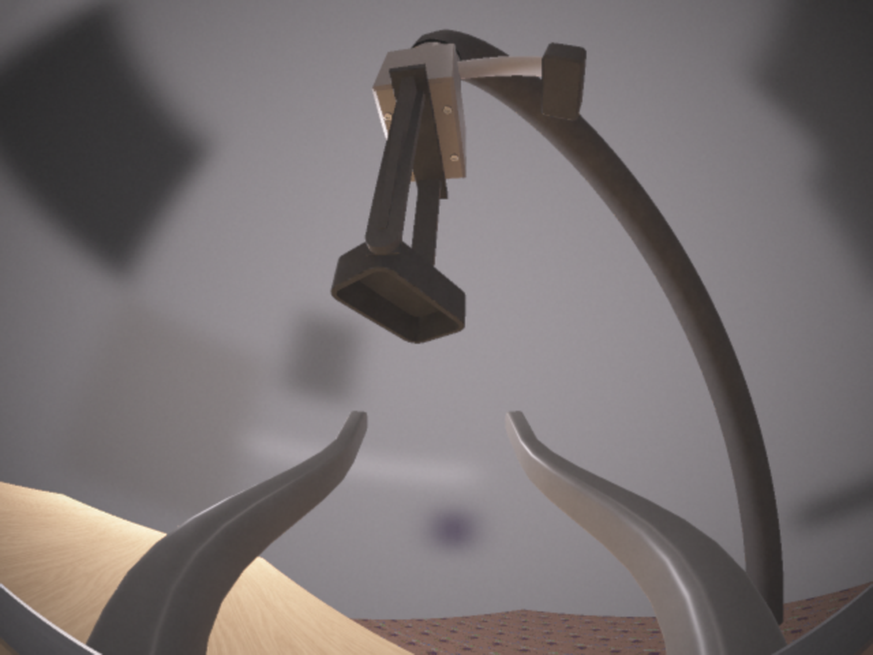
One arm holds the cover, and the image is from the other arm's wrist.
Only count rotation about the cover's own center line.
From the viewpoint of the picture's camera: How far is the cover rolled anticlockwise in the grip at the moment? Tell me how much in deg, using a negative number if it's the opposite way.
29
